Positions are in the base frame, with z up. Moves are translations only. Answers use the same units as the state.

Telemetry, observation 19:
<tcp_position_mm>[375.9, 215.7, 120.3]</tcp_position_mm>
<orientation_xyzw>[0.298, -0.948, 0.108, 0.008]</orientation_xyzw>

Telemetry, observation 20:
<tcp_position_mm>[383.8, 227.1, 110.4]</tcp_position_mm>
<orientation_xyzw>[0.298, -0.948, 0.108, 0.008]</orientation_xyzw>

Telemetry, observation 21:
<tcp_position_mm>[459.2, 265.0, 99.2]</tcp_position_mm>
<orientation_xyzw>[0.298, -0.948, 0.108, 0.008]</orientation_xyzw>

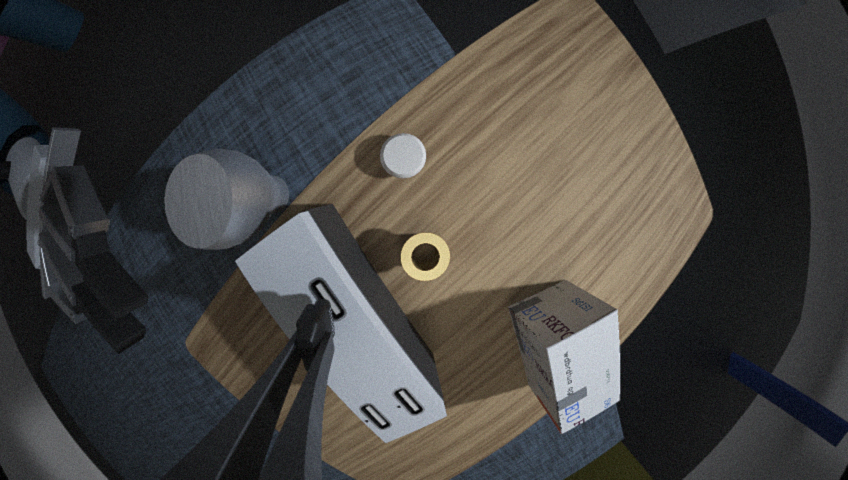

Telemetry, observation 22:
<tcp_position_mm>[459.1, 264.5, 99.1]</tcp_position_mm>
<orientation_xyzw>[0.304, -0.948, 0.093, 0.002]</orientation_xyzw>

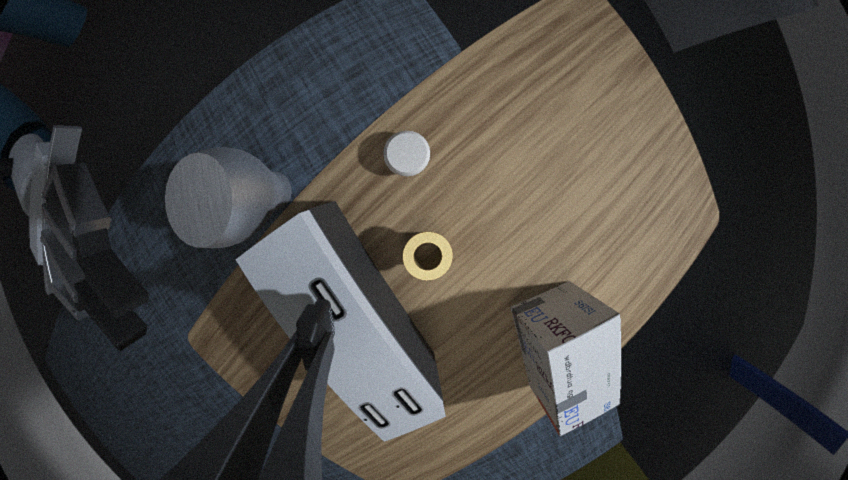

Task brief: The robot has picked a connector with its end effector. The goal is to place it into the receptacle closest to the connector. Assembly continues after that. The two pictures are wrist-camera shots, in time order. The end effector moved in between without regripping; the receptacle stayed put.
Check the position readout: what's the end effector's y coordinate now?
264.5 mm
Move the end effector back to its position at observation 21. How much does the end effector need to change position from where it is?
[0.1, 0.5, 0.1]
